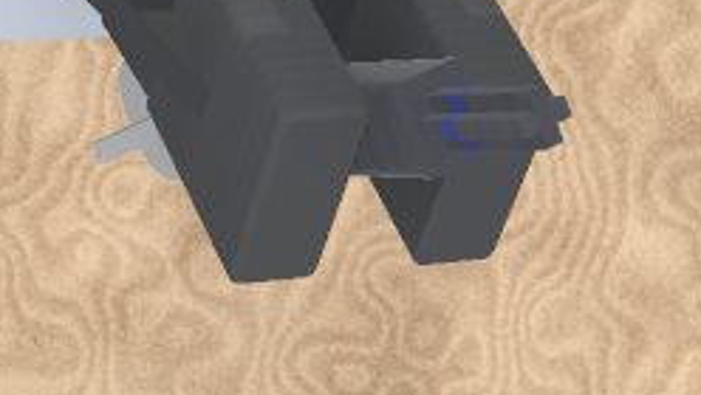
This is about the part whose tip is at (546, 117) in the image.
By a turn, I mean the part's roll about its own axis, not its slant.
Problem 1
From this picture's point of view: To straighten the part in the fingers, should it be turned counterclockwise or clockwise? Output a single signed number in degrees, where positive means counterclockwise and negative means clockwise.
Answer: -19

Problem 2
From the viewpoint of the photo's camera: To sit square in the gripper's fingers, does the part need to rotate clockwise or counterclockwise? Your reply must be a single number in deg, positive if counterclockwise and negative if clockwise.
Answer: -19

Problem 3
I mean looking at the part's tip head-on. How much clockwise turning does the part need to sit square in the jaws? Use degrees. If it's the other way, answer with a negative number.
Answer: 19

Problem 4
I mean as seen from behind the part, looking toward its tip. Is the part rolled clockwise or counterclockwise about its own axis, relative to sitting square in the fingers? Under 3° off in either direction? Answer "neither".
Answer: clockwise
